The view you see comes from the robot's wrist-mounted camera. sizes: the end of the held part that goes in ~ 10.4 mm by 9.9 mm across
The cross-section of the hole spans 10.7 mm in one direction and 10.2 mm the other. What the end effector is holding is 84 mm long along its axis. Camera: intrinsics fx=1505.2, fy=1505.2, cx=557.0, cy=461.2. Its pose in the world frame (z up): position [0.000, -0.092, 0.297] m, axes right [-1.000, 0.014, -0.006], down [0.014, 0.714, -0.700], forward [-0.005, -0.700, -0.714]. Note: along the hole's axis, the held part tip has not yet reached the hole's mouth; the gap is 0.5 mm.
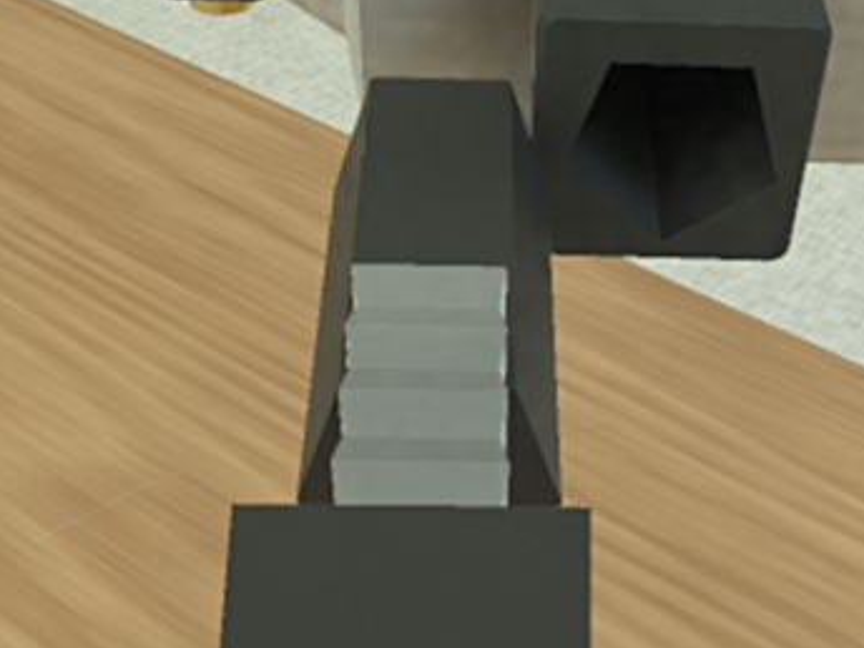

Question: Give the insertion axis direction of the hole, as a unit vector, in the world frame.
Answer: [0.00, -1.00, 0.01]

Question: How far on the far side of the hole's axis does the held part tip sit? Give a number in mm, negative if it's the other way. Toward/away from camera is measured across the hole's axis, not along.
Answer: -0.3

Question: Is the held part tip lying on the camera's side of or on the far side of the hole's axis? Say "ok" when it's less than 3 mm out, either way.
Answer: ok

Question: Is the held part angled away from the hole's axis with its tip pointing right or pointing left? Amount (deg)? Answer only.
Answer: Left, 1°

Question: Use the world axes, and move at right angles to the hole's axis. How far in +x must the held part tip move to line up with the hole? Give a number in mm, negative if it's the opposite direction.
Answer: -11.1

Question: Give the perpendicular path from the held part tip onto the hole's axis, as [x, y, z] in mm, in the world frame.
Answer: [-11.1, 0.0, -0.1]

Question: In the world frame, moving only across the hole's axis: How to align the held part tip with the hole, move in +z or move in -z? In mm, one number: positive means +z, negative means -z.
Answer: -0.1

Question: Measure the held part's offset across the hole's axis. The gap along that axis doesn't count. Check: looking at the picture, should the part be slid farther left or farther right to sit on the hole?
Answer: Farther right

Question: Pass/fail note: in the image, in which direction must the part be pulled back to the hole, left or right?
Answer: Right

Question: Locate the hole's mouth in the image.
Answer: [672, 148]

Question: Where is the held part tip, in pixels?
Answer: [441, 154]

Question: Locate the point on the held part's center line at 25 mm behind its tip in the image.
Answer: [426, 550]

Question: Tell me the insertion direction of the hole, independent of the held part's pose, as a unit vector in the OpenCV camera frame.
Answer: [-0.01, -0.72, 0.70]

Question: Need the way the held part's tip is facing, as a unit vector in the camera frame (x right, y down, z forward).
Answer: [-0.03, -0.72, 0.70]

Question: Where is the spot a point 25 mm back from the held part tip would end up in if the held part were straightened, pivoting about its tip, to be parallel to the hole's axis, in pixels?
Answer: [414, 550]

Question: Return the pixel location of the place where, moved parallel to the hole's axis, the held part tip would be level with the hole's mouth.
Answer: [442, 149]
